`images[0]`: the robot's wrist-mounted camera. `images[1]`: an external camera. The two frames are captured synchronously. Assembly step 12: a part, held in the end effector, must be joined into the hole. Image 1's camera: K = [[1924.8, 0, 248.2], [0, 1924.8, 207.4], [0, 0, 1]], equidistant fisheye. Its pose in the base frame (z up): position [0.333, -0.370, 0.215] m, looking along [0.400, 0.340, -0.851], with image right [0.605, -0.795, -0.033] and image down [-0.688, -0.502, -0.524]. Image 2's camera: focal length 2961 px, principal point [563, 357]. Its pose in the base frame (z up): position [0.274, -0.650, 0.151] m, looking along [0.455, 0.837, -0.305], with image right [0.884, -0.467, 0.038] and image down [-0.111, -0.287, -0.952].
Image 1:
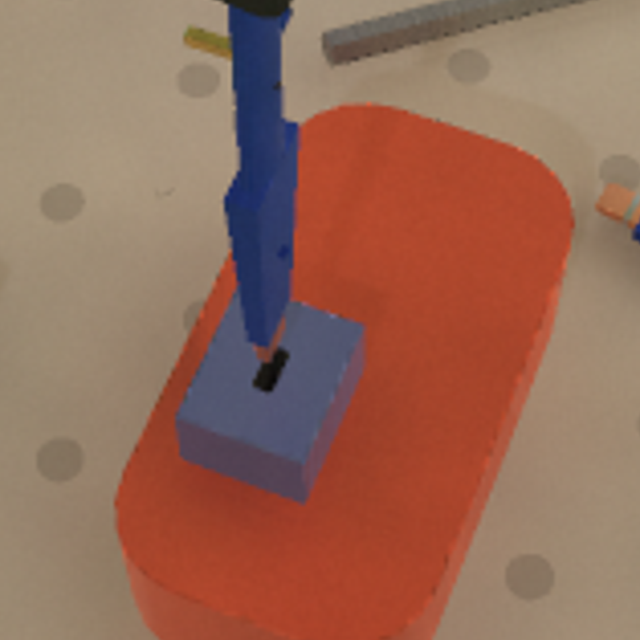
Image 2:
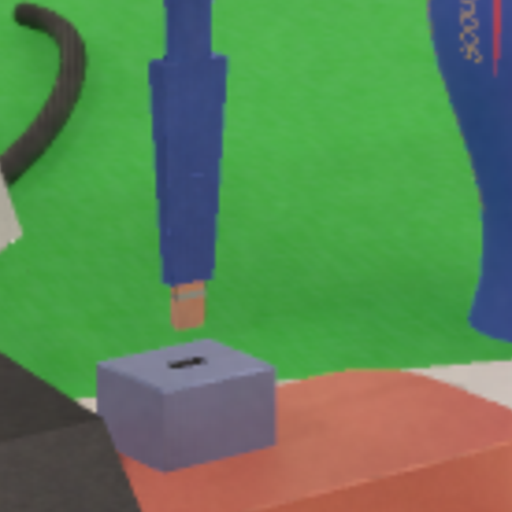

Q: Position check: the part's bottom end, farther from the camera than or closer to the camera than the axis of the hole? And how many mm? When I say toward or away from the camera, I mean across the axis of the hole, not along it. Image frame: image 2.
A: farther, 0.1 mm
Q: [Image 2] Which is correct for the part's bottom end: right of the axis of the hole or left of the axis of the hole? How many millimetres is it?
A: right, 0.1 mm
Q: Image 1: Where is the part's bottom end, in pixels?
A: [270, 346]
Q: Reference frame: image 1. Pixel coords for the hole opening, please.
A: [271, 369]
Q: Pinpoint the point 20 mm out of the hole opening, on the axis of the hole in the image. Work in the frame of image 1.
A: [266, 275]
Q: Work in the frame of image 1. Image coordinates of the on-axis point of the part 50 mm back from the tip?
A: [256, 60]
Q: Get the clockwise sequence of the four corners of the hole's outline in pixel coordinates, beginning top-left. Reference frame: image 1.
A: [270, 346], [289, 352], [271, 392], [252, 385]
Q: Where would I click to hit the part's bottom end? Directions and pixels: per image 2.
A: [187, 326]
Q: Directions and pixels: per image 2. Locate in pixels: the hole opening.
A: [186, 363]
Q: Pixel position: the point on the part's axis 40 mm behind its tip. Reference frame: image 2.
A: [188, 18]
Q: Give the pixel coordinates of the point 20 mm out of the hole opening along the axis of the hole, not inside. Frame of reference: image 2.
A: [186, 212]
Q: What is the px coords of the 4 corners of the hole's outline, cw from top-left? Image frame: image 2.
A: [165, 364], [198, 357], [207, 361], [175, 368]
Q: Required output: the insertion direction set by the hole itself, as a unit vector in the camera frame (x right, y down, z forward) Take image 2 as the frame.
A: [-0.04, 0.95, 0.31]
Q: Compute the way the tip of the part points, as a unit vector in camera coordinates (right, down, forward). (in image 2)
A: [-0.04, 0.95, 0.30]
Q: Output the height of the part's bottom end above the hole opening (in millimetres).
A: 4.8 mm
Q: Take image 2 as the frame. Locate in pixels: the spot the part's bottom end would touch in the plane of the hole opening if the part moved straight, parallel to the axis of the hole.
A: [187, 362]
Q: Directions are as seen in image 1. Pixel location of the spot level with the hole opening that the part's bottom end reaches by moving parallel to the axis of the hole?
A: [271, 367]
